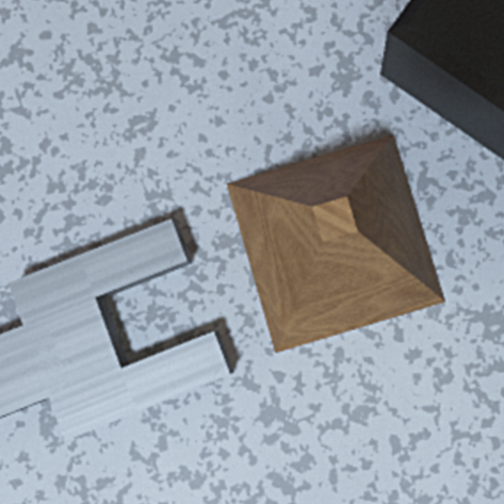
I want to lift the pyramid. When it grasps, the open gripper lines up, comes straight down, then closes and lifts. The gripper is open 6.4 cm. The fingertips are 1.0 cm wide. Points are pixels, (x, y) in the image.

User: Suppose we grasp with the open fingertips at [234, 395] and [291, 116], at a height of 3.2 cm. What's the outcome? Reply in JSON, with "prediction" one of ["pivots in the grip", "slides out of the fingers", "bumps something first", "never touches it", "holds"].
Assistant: {"prediction": "slides out of the fingers"}
